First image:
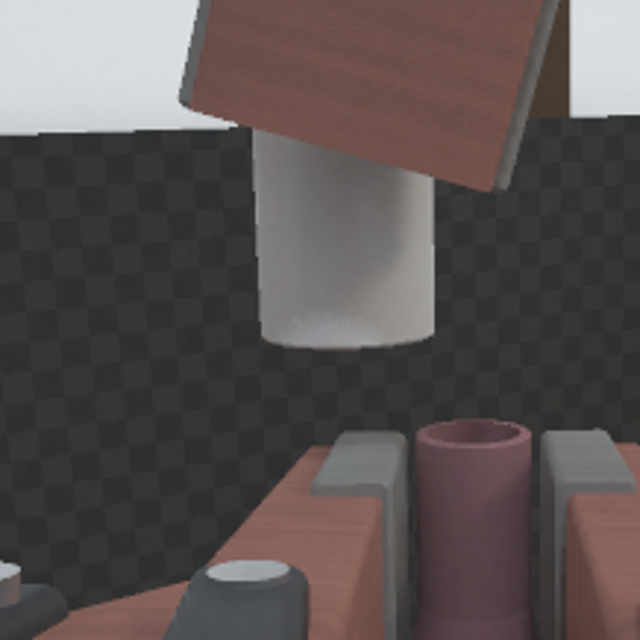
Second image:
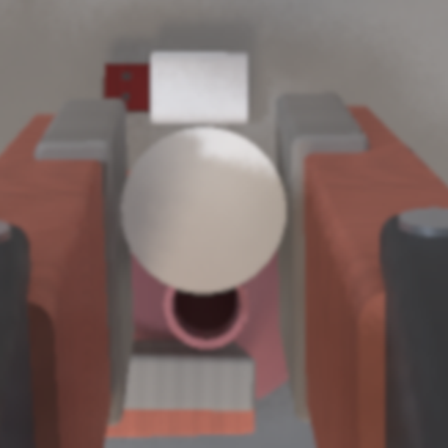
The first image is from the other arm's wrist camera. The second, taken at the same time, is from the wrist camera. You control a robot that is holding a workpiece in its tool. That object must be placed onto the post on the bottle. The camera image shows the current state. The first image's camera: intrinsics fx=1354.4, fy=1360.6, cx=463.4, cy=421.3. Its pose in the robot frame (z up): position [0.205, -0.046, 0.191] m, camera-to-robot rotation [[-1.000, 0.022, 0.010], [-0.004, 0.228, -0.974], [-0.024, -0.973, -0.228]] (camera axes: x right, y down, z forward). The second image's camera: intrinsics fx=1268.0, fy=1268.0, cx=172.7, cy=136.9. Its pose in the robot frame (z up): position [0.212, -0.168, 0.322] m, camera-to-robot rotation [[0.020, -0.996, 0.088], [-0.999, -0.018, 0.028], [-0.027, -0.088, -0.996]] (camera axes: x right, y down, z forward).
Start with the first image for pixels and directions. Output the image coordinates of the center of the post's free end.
[473, 432]
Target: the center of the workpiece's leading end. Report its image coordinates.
[348, 334]
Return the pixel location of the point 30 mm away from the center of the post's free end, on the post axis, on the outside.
[469, 98]
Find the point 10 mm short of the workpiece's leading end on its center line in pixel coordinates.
[345, 223]
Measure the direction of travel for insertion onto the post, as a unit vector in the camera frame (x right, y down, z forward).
[0.01, 0.97, 0.23]
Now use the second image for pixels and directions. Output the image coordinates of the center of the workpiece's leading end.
[203, 214]
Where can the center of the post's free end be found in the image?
[206, 305]
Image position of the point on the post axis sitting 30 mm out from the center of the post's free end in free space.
[206, 321]
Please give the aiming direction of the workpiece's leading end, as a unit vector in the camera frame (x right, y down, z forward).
[0.02, 0.08, 1.00]
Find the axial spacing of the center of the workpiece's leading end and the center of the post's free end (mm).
9.3
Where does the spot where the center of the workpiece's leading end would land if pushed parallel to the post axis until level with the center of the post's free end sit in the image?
[203, 215]
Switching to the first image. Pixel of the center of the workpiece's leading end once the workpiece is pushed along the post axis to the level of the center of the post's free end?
[351, 435]
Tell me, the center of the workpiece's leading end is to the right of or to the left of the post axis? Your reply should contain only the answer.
Left
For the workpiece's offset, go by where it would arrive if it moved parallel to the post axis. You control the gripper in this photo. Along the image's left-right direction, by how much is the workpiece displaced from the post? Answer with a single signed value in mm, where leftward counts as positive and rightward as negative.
+11.2 mm
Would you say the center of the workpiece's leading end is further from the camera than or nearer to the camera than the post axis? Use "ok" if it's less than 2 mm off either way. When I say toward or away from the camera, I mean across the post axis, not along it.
ok
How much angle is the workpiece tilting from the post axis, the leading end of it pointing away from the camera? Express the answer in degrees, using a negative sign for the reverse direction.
0.0
